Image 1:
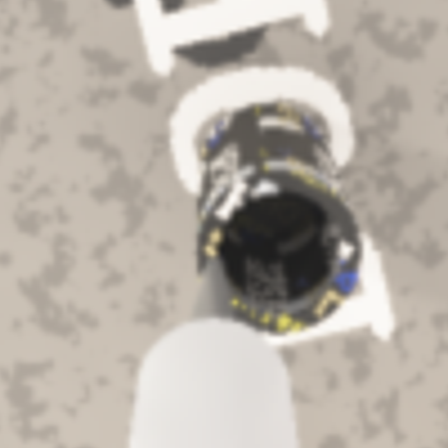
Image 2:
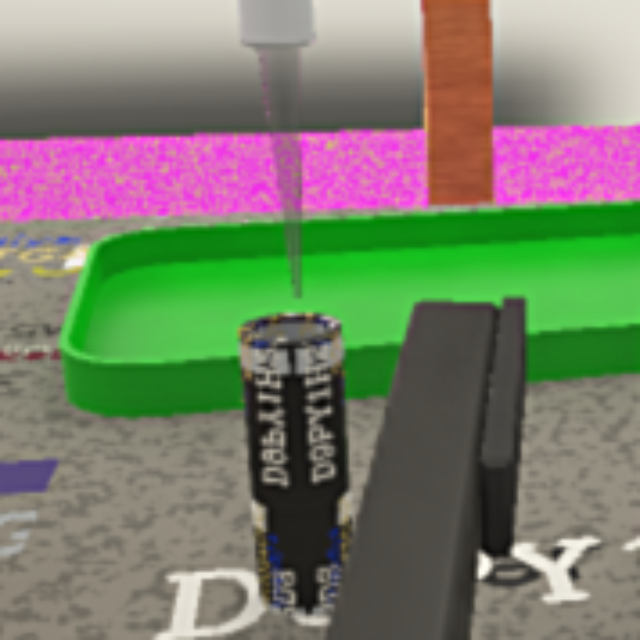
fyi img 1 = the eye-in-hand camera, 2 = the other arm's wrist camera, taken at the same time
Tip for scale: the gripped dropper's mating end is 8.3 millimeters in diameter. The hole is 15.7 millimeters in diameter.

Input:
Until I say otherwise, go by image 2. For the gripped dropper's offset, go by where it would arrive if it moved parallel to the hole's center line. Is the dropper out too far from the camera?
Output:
Yes
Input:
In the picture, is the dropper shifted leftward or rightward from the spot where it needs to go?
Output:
It's shifted rightward.
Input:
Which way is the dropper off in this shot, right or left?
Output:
It's off to the right.
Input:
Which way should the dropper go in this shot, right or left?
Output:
It should go left.
